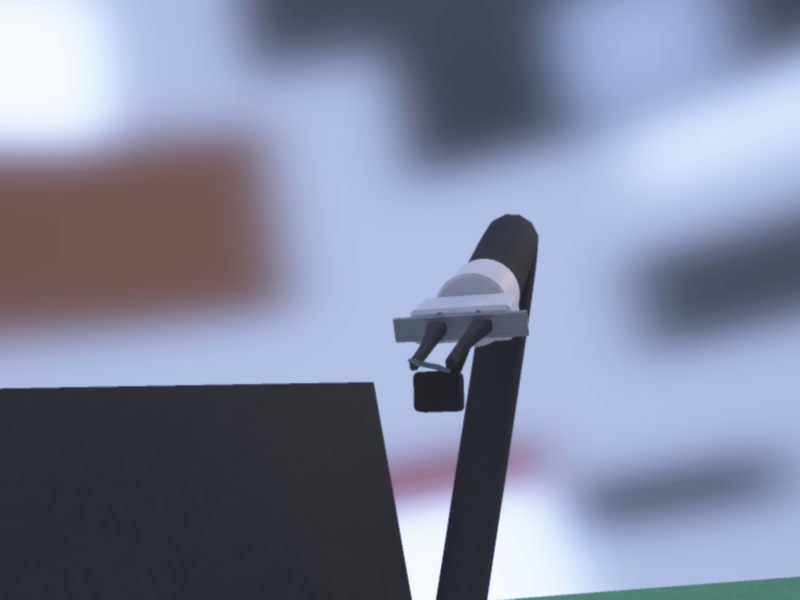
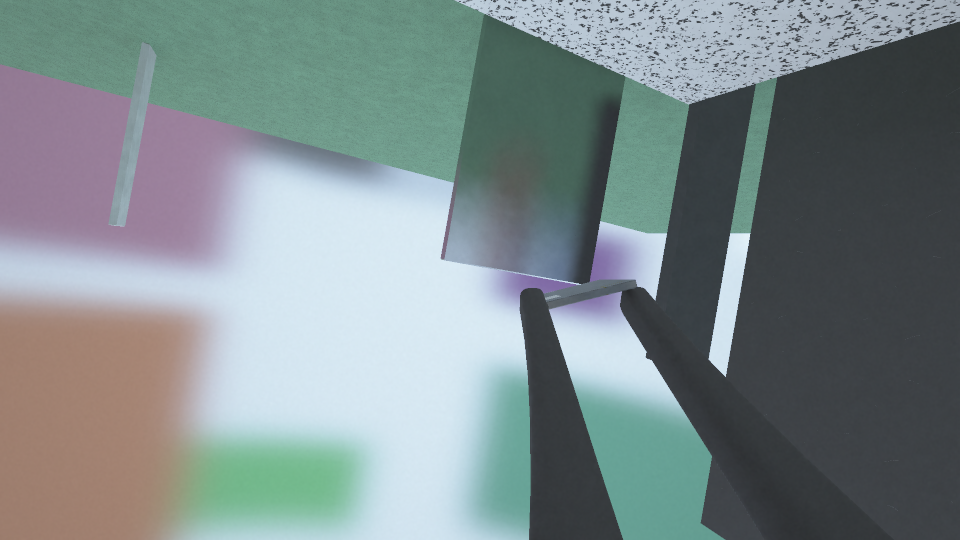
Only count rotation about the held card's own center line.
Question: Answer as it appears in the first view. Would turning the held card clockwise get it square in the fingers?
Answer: No

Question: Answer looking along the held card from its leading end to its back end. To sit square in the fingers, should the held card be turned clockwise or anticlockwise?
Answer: Anticlockwise

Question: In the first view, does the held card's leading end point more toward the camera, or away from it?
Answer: Toward

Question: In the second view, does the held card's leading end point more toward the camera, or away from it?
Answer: Away

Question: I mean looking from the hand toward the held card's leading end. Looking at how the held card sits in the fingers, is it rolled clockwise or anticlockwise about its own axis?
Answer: Anticlockwise
